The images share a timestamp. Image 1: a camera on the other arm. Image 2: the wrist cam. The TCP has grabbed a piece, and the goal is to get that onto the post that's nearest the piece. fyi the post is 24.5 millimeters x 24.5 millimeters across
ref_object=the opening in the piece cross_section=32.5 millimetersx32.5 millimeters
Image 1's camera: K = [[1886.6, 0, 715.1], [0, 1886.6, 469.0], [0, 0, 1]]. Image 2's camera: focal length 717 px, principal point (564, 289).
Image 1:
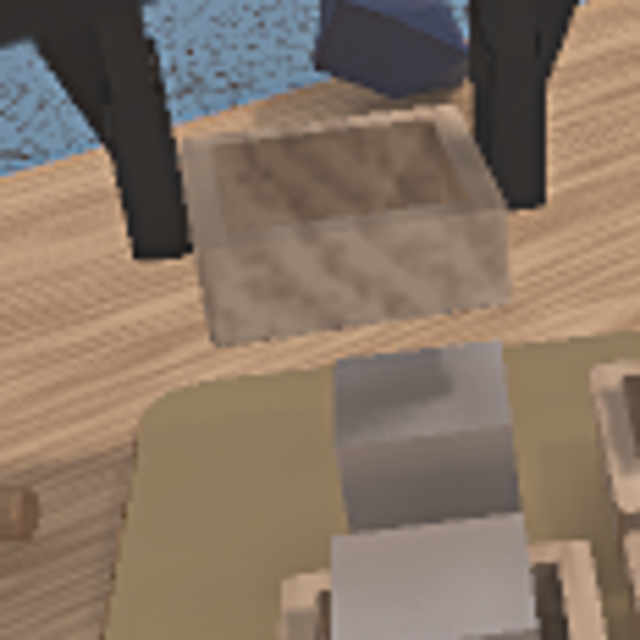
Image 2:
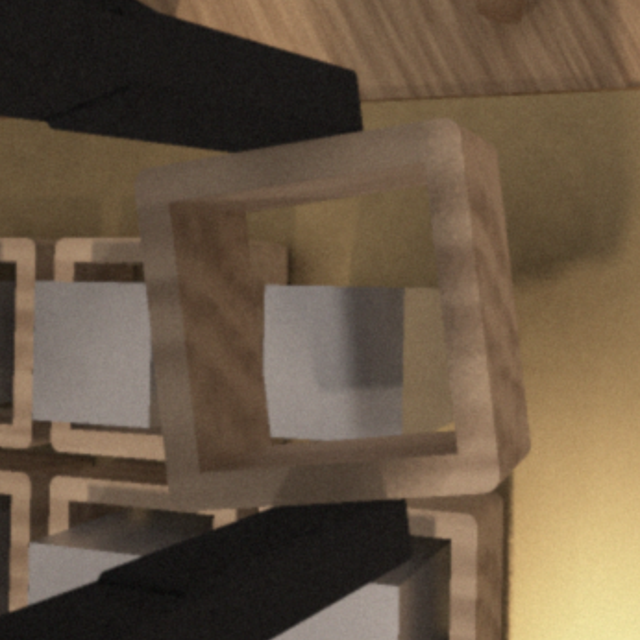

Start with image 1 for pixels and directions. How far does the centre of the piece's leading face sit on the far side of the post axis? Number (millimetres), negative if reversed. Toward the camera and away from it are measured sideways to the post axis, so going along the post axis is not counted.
14

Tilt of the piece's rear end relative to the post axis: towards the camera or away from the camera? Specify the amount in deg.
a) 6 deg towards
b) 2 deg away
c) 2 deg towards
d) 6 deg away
b

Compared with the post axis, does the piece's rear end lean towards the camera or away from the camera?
away

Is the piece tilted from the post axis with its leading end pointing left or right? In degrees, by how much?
2 deg left

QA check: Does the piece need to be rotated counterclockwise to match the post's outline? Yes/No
No

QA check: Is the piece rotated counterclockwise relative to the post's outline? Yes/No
Yes
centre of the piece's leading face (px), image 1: (348, 264)
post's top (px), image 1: (420, 390)
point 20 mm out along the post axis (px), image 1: (401, 266)
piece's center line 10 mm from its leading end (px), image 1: (339, 200)
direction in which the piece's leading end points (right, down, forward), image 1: [0.02, 0.85, 0.52]
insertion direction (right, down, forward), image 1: [0.04, 0.83, 0.55]
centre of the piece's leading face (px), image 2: (366, 316)
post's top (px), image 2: (331, 363)
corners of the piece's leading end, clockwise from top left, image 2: (213, 185), (496, 139), (533, 459), (246, 479)
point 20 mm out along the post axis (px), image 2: (248, 377)
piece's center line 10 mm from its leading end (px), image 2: (327, 320)
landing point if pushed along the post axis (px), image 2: (412, 313)
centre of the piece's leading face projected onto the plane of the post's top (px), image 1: (362, 350)

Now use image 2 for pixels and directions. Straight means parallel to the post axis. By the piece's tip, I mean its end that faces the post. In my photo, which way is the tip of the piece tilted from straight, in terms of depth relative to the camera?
Away from the camera

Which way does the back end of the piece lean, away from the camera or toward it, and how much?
Toward the camera, 2 degrees.
